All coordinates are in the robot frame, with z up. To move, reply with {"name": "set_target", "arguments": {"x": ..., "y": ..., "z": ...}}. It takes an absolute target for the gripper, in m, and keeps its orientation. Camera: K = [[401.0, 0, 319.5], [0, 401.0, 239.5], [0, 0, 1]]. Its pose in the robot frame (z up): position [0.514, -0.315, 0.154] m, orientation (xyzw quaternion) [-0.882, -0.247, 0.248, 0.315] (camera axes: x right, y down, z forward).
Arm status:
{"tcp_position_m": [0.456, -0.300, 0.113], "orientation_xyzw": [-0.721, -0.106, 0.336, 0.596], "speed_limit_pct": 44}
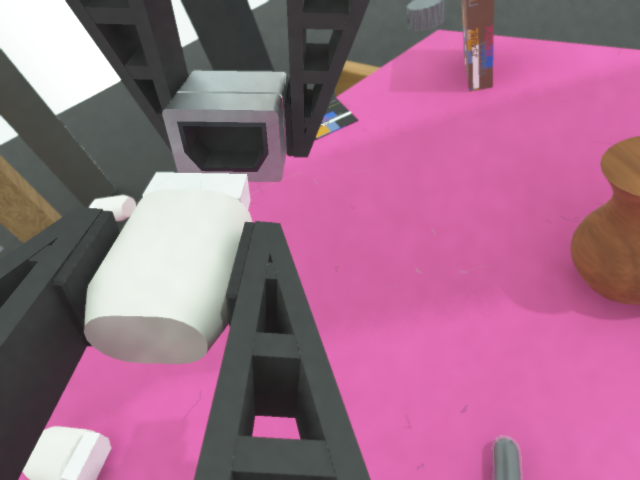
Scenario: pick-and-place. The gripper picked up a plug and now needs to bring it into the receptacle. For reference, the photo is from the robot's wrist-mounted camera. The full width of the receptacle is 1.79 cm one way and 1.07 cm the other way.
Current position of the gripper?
[0.456, -0.300, 0.113]
